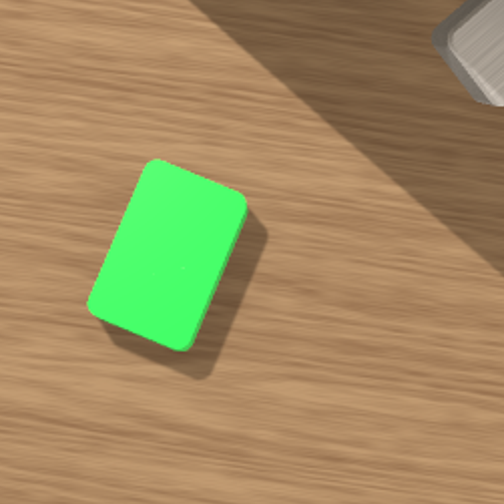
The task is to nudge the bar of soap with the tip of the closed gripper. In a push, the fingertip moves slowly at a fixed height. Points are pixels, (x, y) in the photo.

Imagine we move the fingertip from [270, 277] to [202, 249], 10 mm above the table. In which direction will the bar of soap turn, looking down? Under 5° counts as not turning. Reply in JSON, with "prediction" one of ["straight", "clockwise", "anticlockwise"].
{"prediction": "anticlockwise"}
